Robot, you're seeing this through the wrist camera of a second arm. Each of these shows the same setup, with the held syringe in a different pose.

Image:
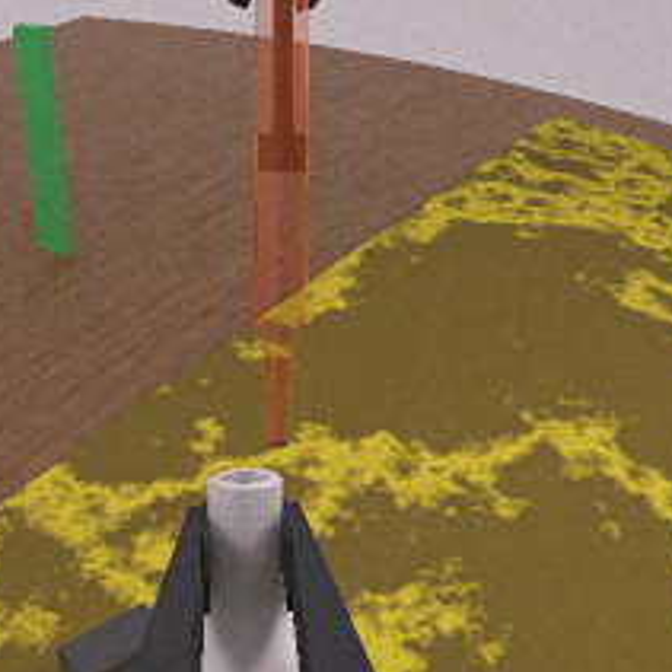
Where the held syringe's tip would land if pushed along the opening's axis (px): (276, 476)
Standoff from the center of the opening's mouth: 6.1 mm

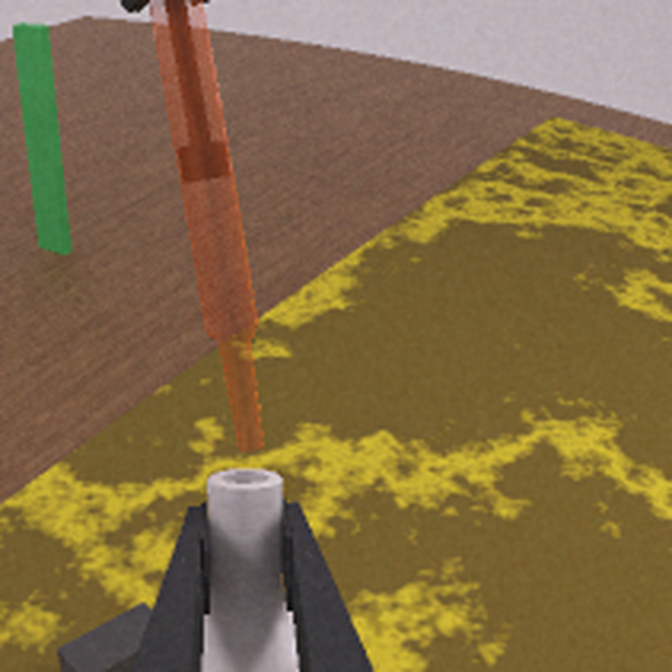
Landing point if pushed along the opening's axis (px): (251, 475)
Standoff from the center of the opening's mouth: 5.1 mm

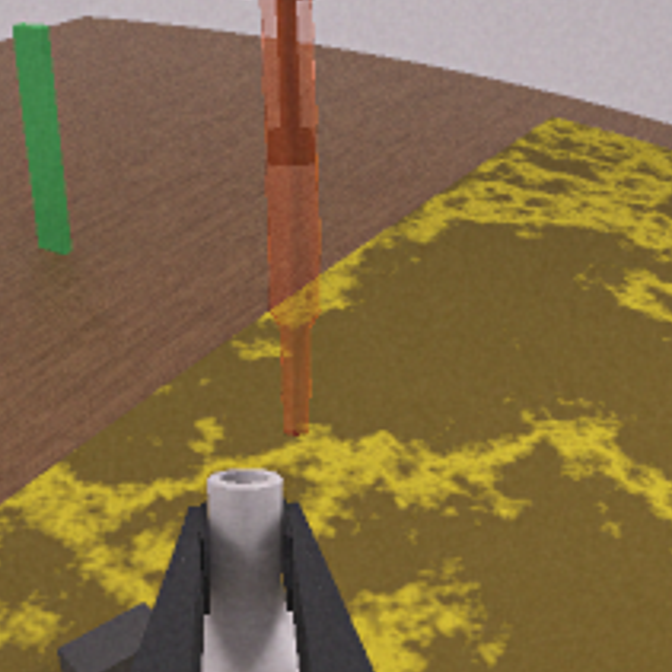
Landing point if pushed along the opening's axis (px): (296, 472)
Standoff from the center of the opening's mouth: 7.4 mm

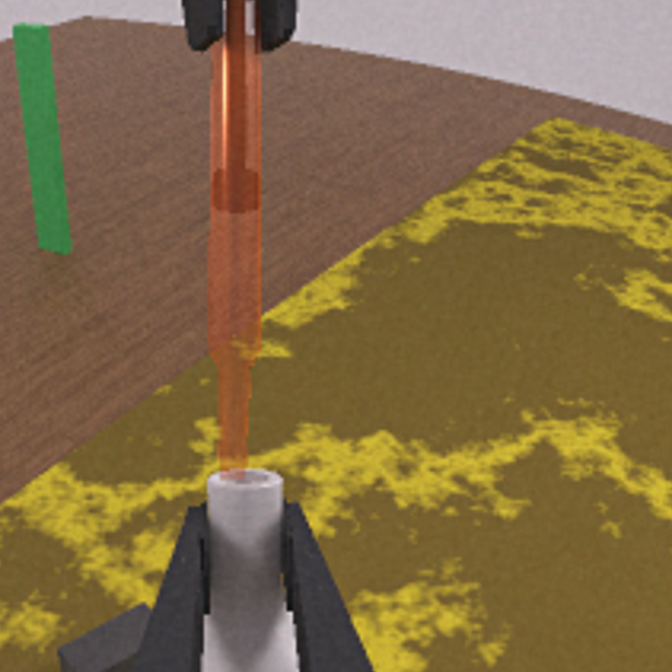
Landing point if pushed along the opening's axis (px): (232, 487)
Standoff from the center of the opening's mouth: 1.4 mm

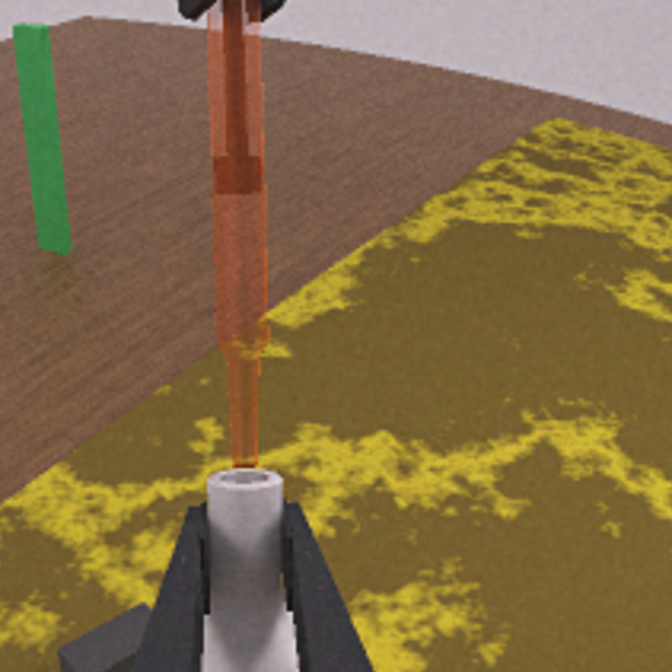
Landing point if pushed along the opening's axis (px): (244, 477)
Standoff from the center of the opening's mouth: 2.2 mm

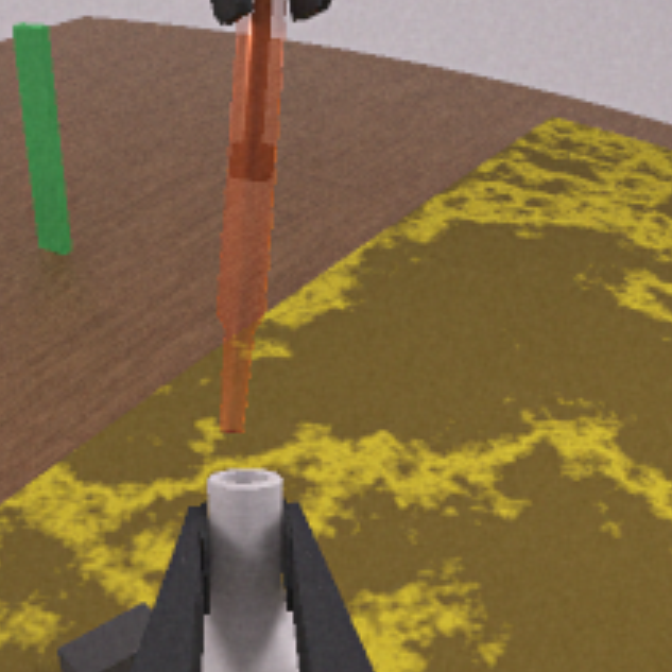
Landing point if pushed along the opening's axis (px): (231, 464)
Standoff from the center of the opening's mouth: 6.4 mm

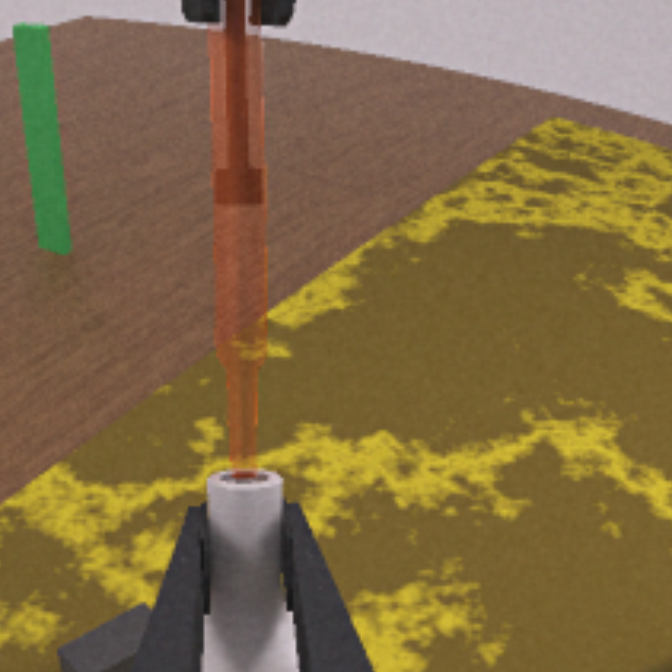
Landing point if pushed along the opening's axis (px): (243, 477)
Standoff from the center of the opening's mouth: 0.2 mm

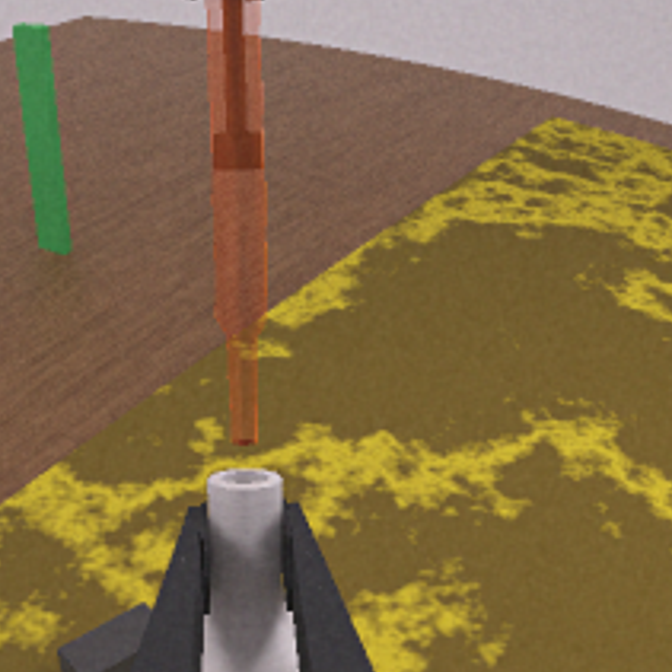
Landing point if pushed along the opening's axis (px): (245, 477)
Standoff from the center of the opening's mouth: 6.4 mm
